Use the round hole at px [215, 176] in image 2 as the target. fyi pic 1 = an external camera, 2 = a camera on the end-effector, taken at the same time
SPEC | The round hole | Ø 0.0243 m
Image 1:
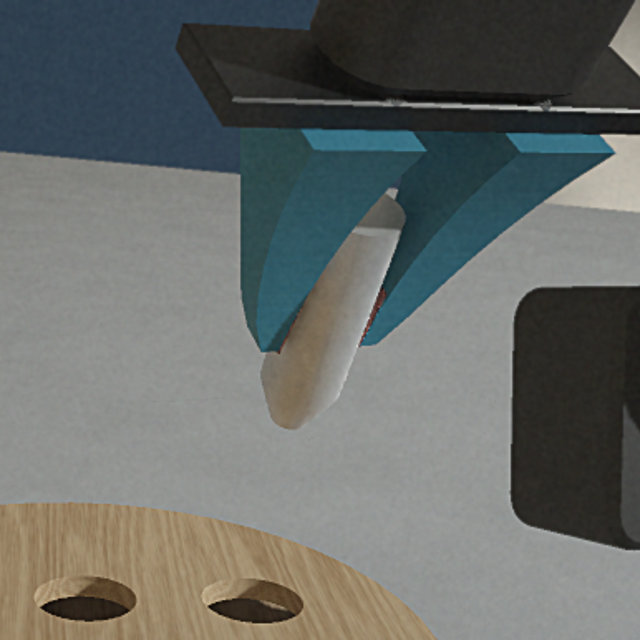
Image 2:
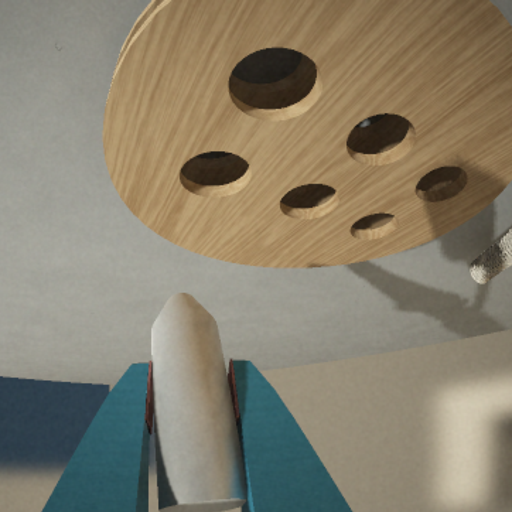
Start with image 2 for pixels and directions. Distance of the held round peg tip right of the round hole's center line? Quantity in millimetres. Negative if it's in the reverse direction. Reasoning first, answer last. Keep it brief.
Tip at [181, 303], round hole at [215, 176]
Gap along the axis ≈ 41.4 mm
Pushed straight in, it lands at [179, 197]
Its miss has a component of 37.5 px left
Scale that way ≈ 2.87 px/mm
Offset = 37.5 / 2.87 = 13.1 mm
Answer: -13.1
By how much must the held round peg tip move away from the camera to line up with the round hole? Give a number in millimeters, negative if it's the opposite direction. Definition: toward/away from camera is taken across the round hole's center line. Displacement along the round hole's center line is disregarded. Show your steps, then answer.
Image 2: tip at [181, 303], round hole at [215, 176]
Image 1: tip at [288, 416], round hole at [252, 599]
Let g be the gap along the axis, d the offset away from image 2's camera, and s the offset to the right in image 2
s ≈ -13.1 mm
In image 2 it looks 37.8 mm out along the axis: 0.75 g + 0.66 d + 0.05 s = 37.8
In image 1 it looks 4.7 mm across the axis (right is positive): -0.56 d - 0.83 s = 4.7
Solving: g = 41.6 mm, d = 11.0 mm
Answer: -11.0
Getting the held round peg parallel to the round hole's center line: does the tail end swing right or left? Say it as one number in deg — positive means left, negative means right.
+5
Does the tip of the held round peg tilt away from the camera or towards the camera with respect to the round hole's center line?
away
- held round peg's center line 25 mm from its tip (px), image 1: [315, 338]
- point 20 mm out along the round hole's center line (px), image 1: [259, 522]
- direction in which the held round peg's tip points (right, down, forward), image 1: [-0.16, 0.72, 0.68]
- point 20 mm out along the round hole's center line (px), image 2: [220, 224]
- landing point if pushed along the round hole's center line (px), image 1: [273, 573]
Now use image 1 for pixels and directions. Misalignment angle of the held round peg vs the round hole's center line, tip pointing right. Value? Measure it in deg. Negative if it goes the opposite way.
-10
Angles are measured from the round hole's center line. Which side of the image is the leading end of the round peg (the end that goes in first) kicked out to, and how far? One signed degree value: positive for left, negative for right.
10°
